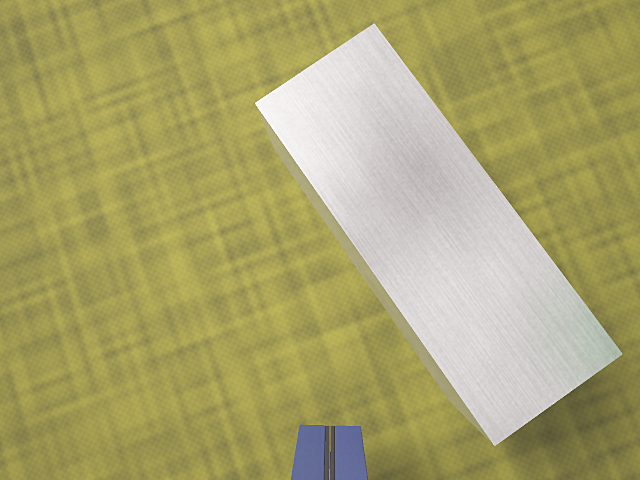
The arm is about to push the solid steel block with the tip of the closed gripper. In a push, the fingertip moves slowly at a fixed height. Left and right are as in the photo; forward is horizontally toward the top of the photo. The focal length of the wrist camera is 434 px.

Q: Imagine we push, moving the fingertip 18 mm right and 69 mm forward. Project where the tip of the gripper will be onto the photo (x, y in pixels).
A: (399, 174)

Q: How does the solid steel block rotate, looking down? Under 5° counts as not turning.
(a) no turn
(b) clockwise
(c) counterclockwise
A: b

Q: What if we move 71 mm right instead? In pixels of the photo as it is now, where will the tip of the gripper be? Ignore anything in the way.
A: (622, 454)

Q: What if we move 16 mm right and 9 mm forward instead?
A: (394, 414)
